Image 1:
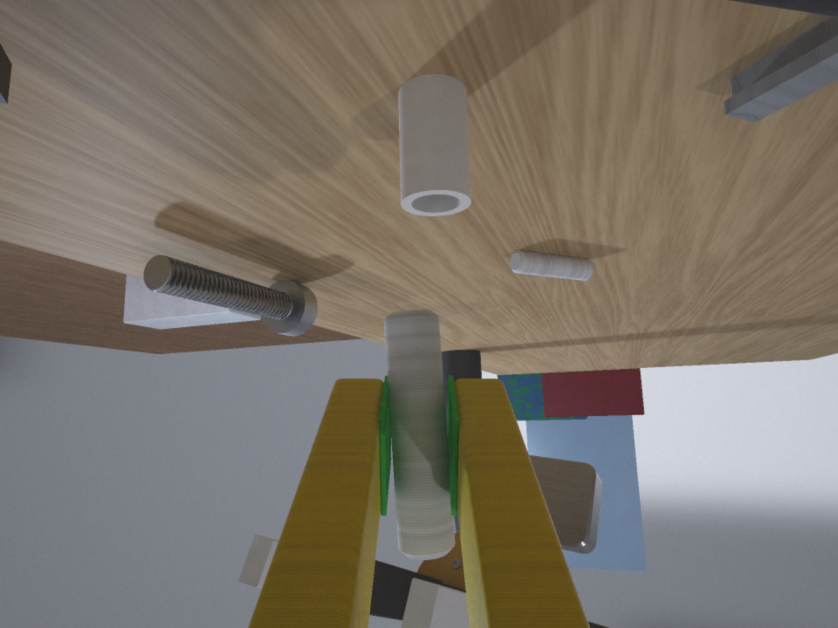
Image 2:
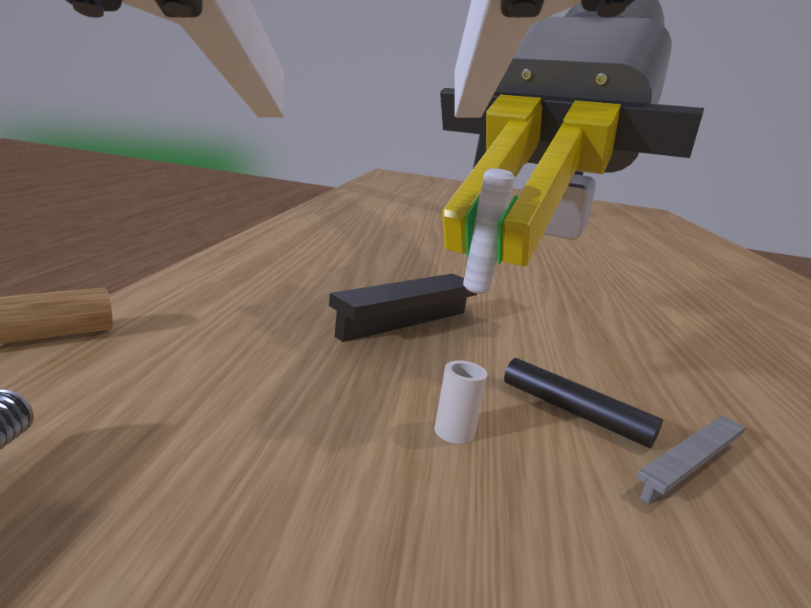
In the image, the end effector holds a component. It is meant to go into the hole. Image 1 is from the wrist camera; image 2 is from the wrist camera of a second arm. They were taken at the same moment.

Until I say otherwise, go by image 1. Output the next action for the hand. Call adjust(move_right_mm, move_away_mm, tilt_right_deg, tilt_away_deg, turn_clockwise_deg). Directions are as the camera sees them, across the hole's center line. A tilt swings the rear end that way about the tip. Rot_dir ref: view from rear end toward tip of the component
adjust(6.1, 14.6, -2, -5, 0)
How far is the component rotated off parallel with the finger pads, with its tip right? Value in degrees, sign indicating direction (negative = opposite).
-4
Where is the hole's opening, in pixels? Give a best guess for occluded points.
x=435, y=203
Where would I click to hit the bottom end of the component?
x=410, y=311
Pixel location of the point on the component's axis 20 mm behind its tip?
x=417, y=413
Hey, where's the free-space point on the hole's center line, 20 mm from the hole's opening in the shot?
x=438, y=287
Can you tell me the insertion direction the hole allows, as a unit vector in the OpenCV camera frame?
[-0.03, -0.98, 0.18]
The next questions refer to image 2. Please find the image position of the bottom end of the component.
x=476, y=289
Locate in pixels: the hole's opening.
x=466, y=370
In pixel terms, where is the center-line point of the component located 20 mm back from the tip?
x=486, y=241
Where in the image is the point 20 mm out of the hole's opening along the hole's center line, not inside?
x=475, y=322
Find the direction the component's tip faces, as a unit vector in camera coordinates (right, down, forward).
[-0.12, 0.89, 0.45]
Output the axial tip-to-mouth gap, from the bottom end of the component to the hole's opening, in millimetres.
28.1
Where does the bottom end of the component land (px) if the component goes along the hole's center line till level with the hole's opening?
x=464, y=352
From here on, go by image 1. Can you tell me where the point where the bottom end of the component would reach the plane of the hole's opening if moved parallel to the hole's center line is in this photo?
x=407, y=178
